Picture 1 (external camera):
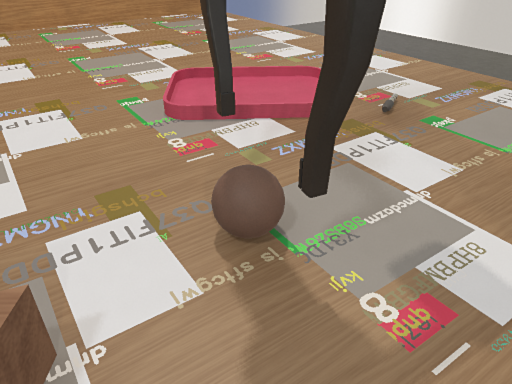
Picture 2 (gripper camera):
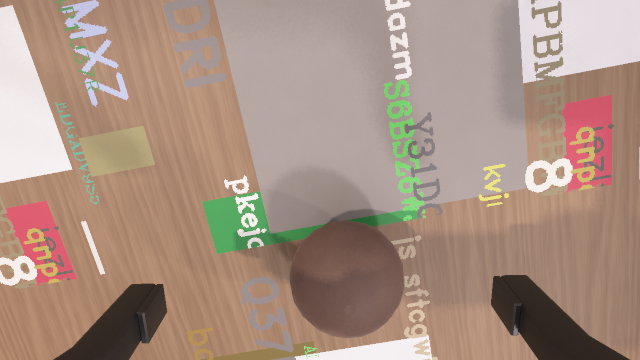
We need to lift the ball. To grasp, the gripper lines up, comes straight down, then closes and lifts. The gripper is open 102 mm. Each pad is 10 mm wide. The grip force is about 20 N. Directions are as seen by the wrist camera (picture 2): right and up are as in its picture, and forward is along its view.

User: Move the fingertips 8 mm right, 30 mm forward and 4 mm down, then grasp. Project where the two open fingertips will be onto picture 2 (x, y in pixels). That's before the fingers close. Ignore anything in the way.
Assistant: (213, 286) and (481, 280)

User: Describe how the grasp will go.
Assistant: It's held firmly, and lifts cleanly.

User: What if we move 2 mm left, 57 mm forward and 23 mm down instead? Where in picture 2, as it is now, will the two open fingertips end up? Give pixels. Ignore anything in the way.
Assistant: (205, 314) and (436, 309)

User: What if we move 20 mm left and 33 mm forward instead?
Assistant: (143, 274) and (405, 268)
